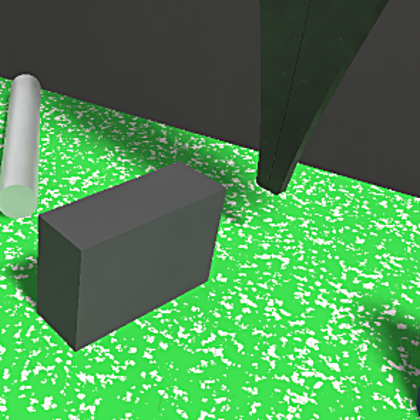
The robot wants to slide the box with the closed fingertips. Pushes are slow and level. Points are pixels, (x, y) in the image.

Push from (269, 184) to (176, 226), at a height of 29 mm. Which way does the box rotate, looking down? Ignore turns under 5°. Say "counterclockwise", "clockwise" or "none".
none
